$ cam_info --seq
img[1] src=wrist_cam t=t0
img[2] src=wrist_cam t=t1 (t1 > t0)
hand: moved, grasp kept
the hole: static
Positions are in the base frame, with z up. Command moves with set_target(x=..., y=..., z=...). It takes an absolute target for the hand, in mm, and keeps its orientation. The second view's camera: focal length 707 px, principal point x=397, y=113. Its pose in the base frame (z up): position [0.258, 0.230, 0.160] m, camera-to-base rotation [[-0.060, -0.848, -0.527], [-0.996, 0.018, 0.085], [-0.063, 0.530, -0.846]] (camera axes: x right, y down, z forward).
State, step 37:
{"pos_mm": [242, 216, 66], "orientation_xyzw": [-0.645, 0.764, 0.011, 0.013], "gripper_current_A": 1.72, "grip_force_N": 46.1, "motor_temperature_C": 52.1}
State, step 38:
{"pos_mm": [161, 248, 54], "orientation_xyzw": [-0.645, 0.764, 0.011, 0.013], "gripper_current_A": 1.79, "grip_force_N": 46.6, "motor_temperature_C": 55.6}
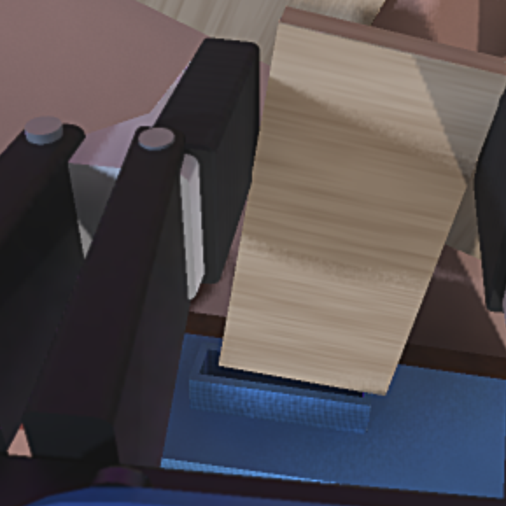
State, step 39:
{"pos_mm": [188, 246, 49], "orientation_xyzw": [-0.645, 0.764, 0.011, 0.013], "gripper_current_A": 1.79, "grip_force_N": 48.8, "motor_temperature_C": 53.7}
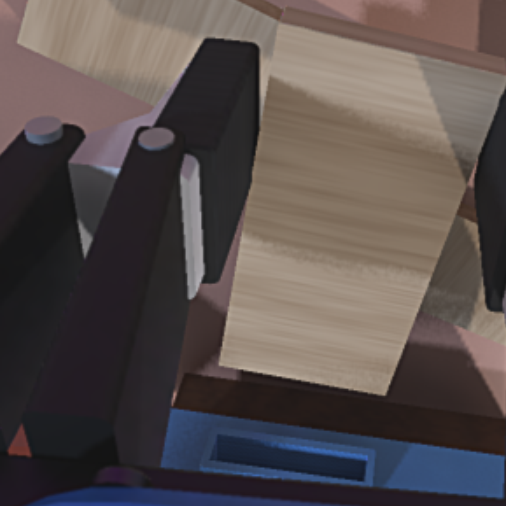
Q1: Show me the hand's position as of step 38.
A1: [161, 248, 54]

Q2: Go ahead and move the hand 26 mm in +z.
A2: set_target(x=188, y=246, z=75)
